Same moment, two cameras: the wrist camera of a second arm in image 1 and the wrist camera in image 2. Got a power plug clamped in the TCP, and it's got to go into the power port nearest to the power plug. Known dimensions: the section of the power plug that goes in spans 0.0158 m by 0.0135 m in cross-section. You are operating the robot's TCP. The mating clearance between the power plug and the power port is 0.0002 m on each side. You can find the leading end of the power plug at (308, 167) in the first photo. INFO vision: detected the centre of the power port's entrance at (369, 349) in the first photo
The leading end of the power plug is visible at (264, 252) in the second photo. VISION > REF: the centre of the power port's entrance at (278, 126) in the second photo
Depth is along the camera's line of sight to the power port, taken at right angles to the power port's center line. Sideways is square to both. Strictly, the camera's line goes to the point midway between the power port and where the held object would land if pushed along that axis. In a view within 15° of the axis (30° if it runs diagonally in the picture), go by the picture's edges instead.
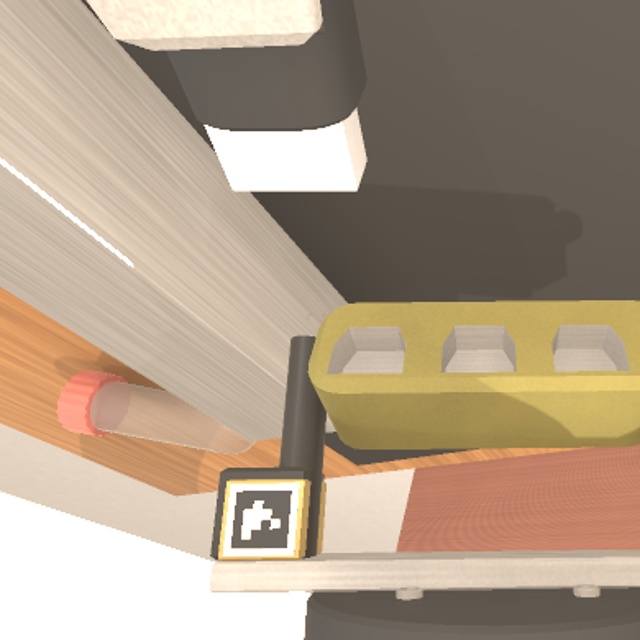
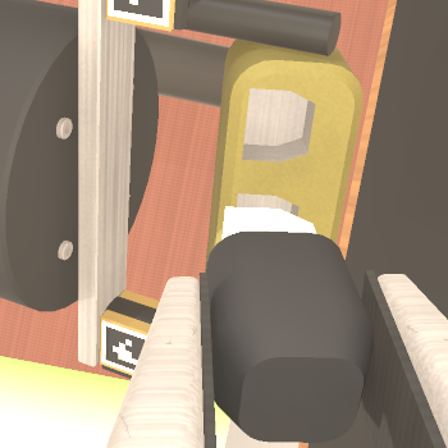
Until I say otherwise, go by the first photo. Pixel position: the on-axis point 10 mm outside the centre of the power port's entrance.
(358, 316)
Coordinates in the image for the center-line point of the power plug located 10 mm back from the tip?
(283, 84)
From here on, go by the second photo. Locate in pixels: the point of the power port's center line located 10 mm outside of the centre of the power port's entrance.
(284, 146)
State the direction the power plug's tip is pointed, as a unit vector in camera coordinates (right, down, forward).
[-0.04, -0.46, 0.89]
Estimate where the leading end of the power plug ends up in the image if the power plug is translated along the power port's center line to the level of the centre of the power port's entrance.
(243, 134)
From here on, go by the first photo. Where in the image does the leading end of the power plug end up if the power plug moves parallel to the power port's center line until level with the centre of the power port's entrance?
(374, 374)
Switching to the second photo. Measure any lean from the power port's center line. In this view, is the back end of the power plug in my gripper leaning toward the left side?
No
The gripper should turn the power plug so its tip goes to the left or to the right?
So the tip goes to the right.
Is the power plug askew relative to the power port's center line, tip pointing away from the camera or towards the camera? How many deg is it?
towards, 1°
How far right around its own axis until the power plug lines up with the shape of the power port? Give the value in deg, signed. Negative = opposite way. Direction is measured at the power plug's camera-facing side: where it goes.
0
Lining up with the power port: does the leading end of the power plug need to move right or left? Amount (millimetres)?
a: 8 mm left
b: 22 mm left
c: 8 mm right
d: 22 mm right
c
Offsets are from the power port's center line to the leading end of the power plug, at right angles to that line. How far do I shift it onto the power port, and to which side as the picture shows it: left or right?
8 mm to the right
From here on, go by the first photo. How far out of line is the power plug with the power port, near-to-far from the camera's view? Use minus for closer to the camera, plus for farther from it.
-8 mm
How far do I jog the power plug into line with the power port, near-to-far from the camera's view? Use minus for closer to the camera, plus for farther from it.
+8 mm
